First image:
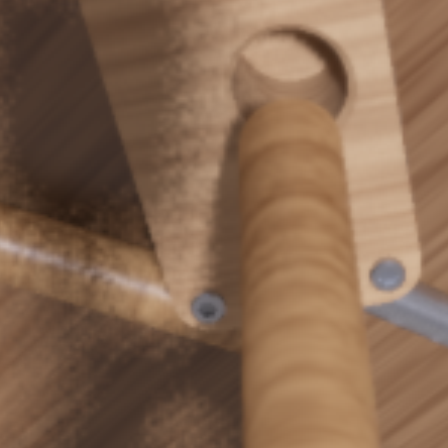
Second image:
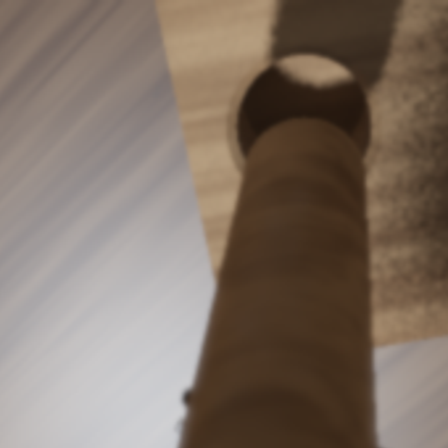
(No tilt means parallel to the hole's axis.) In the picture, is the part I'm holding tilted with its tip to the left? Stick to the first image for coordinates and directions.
Yes
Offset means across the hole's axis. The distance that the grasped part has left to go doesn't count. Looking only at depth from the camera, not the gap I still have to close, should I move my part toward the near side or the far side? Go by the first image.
Toward the far side.
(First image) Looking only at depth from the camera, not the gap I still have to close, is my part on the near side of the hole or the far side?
It's on the near side.
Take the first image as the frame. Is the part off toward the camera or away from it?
toward
